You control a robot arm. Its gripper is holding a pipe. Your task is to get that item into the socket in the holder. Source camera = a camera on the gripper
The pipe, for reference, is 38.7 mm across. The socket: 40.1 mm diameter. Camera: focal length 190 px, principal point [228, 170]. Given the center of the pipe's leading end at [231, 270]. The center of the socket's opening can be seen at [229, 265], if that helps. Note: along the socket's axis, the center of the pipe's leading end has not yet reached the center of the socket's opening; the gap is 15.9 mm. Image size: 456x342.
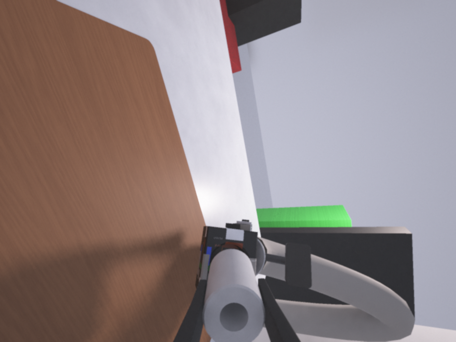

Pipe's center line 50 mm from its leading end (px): [233, 311]

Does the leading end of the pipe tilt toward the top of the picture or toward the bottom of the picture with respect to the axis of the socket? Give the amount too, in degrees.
Up, 16.1°

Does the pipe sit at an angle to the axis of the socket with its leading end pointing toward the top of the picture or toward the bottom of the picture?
Up
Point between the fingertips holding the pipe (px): [232, 290]

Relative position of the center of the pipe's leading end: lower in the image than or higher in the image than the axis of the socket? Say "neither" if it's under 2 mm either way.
neither
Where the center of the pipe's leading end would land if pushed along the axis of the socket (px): [226, 267]
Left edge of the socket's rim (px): [209, 266]
